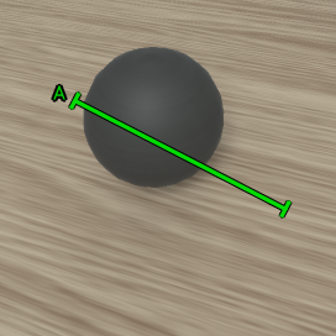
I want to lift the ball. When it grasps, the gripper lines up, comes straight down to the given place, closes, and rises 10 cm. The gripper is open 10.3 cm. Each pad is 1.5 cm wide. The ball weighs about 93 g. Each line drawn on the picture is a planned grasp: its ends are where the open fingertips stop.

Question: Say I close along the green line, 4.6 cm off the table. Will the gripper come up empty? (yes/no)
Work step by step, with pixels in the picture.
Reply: Open fingertips: [74, 100] and [285, 209]
Way in: clear.
The fingers overlap it by 1.6 cm from their tips.
They only catch its edge, so the first finger pushes it aside.
Answer: yes
